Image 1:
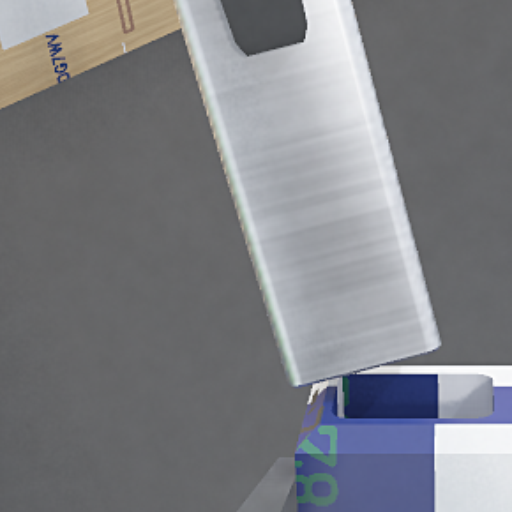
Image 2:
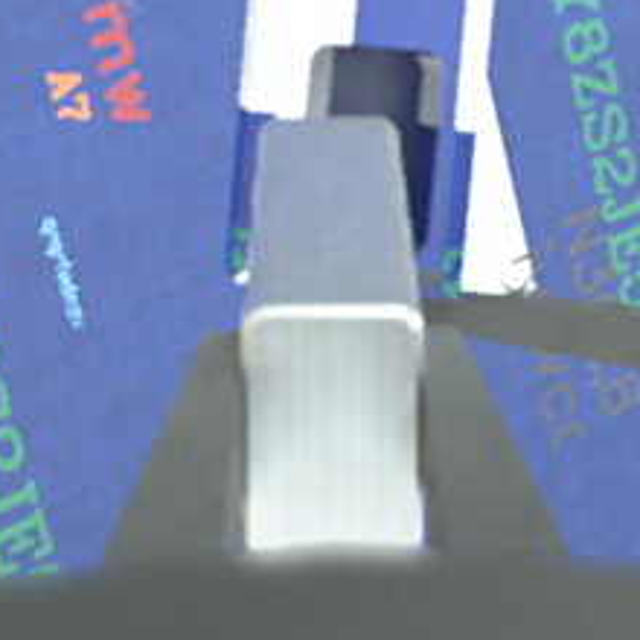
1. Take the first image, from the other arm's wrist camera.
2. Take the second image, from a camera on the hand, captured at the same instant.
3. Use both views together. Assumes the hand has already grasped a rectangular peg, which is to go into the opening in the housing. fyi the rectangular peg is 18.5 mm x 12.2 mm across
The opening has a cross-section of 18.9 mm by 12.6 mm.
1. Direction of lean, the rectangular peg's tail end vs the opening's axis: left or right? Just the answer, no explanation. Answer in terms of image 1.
Left
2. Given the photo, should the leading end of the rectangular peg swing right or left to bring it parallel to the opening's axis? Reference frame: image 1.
Left
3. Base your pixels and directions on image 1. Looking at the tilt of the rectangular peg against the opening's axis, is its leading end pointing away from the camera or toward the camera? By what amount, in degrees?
Toward, 5.5 degrees
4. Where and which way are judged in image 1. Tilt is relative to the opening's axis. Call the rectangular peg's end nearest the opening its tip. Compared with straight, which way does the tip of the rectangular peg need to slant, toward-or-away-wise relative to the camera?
Away from the camera
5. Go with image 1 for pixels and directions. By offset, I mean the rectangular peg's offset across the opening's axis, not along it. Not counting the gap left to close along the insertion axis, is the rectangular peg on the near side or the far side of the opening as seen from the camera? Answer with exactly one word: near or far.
far
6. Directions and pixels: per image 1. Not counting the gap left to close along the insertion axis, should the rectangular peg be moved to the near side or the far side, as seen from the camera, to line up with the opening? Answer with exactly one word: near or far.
near
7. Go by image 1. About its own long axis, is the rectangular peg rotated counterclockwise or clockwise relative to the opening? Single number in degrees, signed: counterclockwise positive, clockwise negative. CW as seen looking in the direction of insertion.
6.4
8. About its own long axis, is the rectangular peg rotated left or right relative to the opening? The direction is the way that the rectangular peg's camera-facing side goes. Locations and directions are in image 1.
Right
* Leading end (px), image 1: [365, 356]
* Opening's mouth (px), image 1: [414, 395]
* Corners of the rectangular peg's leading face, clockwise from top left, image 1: [295, 360], [432, 324], [439, 351], [292, 389]
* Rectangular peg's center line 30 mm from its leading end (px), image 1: [296, 112]
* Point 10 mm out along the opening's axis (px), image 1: [412, 316]
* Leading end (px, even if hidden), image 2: [328, 215]
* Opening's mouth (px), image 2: [368, 150]
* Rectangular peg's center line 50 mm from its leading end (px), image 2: [332, 438]
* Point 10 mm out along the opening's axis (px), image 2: [383, 155]
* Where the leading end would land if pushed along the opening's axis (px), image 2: [324, 212]
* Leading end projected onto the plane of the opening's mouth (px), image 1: [366, 382]
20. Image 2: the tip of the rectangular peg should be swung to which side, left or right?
left
